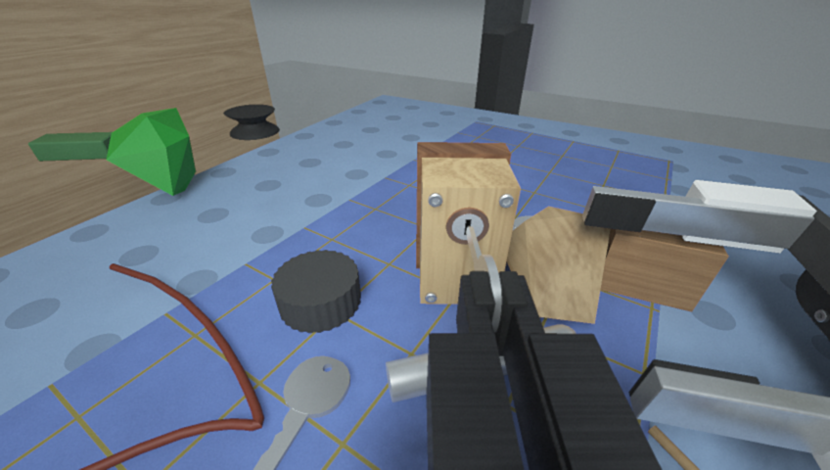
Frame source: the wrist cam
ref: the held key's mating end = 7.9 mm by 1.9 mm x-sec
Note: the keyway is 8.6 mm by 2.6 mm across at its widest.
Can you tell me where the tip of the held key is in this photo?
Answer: (468, 230)
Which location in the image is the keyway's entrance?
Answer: (467, 227)
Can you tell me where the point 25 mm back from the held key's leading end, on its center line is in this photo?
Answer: (479, 268)
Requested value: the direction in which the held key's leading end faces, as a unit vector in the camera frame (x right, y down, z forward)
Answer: [-0.06, -0.59, 0.81]
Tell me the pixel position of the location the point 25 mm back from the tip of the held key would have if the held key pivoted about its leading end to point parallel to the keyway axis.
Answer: (476, 267)
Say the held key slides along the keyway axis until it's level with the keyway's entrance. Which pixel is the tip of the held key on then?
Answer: (467, 225)
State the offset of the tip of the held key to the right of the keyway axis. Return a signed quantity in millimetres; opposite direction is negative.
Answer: 0
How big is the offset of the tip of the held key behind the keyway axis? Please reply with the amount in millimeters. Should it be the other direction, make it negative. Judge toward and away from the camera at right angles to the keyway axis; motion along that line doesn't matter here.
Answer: -1
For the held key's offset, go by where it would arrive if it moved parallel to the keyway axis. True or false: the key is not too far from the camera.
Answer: True
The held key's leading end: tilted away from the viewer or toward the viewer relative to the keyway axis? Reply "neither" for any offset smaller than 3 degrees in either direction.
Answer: neither
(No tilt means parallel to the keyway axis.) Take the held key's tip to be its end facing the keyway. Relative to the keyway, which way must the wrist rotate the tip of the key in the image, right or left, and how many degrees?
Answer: Right, 2.4 degrees
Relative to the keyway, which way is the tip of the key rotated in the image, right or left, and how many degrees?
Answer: Left, 2.4 degrees
